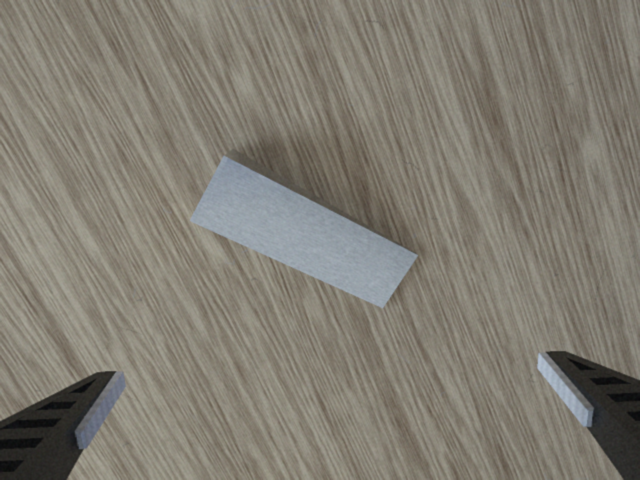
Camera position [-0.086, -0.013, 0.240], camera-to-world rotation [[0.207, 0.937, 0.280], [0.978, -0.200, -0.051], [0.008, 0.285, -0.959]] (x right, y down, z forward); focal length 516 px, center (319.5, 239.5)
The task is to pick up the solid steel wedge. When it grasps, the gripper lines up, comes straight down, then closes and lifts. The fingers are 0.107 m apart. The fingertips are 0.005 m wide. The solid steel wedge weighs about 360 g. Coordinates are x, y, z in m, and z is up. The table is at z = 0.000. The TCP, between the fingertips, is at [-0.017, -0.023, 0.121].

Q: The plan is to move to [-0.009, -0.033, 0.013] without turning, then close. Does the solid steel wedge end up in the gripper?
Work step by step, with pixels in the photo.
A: Open fingertips: [192, 270] and [421, 260]
Their height above the table: 0.013 m
Way in: clear.
The fingers overlap it by 0.002 m from their tips.
They meet a corner or a slope.
That's too steep for friction to hold.
Answer: No

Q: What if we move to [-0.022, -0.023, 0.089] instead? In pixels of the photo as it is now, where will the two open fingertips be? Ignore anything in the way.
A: [156, 308] and [493, 293]
